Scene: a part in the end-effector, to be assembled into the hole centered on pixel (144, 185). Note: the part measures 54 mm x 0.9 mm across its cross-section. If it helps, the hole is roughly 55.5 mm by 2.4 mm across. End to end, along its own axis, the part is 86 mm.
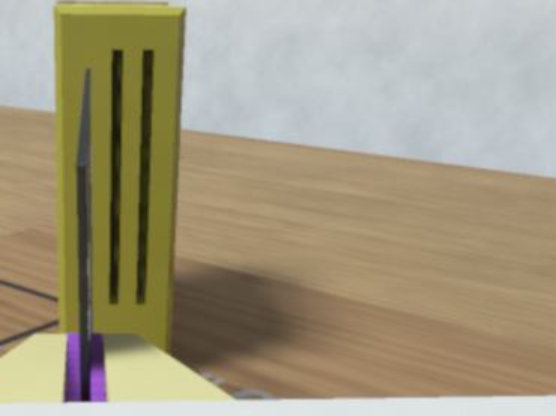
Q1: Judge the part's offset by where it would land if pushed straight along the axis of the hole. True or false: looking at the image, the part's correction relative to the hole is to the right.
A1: True
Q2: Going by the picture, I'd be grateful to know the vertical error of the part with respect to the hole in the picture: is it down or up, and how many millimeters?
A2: Down, 1.4 mm
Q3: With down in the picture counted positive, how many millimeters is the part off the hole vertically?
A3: 1.4 mm
